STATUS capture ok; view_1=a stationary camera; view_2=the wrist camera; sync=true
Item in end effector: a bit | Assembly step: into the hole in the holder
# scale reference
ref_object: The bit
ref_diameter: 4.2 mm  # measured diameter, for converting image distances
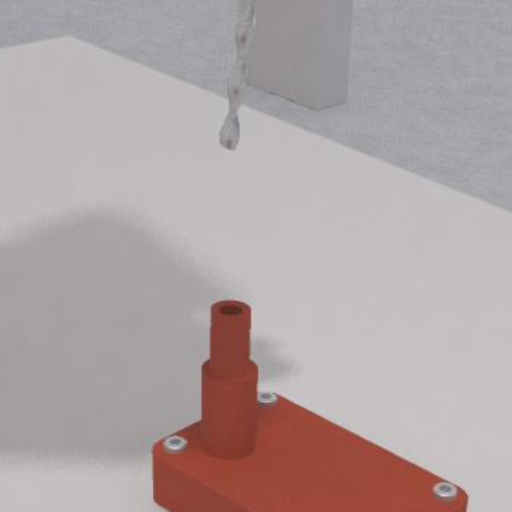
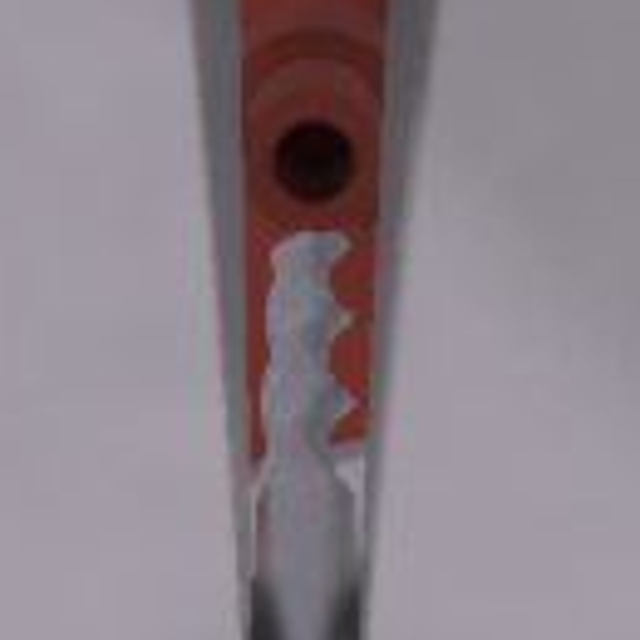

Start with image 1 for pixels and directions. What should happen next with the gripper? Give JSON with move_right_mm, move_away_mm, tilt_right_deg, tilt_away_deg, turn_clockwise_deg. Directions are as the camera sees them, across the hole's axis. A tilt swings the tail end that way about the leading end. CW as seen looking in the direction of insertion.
{"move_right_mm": 1.2, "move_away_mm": 0.7, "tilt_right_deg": -8, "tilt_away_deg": -5, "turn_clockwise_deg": 0}
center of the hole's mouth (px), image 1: [230, 309]
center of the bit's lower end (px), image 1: [227, 147]
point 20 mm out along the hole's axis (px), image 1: [232, 226]
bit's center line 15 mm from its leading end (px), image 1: [238, 74]
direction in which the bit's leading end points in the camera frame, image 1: [-0.18, 0.85, 0.49]
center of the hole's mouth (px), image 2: [313, 162]
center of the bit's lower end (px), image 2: [310, 249]
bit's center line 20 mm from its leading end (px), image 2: [308, 400]
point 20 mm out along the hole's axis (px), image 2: [312, 217]
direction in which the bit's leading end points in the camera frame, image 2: [0.01, -0.51, 0.86]
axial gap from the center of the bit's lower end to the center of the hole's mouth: 38 mm
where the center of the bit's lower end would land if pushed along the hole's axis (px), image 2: [313, 140]
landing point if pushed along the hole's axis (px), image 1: [225, 310]
